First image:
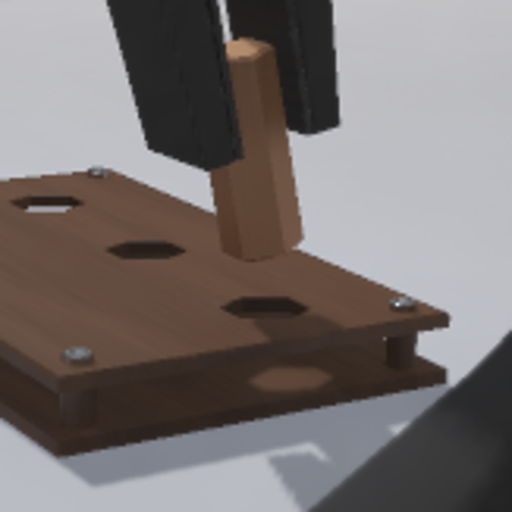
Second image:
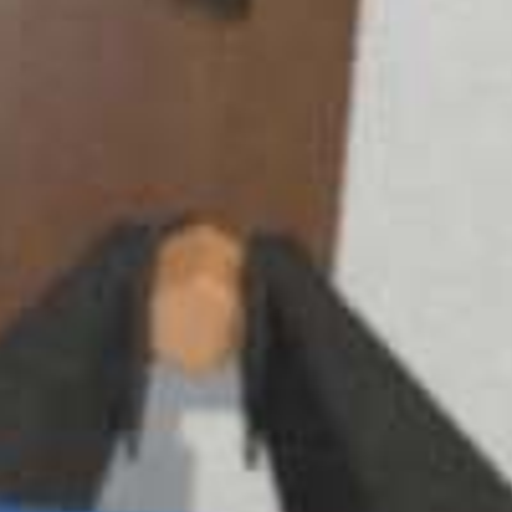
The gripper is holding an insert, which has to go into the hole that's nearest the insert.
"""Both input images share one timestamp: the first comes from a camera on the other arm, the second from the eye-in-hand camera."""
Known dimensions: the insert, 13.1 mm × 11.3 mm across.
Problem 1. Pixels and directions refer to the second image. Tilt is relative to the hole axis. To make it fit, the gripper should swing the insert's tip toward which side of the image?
Left
